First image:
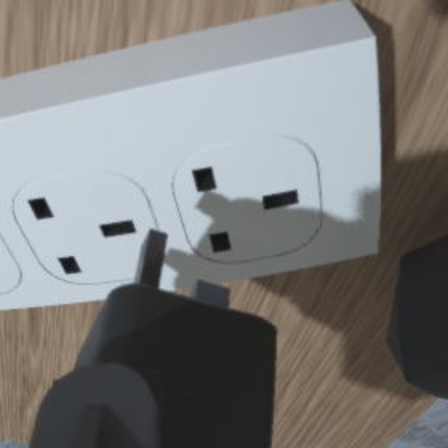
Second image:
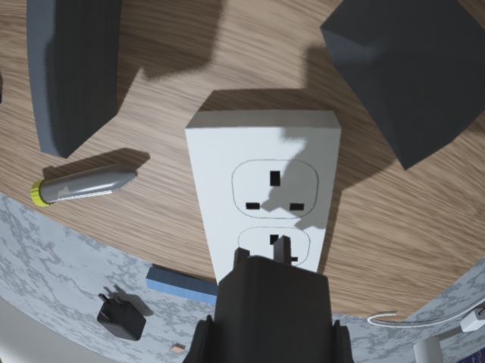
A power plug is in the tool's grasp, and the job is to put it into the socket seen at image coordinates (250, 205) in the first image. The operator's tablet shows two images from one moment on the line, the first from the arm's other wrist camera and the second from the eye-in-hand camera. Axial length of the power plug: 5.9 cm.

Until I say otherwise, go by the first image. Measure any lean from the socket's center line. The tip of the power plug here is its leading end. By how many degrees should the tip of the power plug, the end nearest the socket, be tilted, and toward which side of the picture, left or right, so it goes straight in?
7° to the left
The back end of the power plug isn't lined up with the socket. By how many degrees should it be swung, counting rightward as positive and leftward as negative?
+7°
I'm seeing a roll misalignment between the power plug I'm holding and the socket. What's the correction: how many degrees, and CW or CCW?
32° CCW
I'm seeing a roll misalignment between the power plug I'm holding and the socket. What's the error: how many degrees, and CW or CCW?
32° CW
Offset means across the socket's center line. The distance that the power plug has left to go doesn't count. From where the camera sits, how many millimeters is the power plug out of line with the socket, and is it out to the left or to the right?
17.9 mm, to the left
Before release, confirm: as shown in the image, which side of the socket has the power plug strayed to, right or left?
Left
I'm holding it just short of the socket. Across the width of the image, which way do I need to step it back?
To the right.
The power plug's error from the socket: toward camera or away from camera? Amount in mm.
Away from camera, 1.8 mm.
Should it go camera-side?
Yes.
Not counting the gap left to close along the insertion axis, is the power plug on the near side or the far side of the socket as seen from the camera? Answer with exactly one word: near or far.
far
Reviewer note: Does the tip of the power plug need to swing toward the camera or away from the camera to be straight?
The tip needs to swing 3° away from the camera.
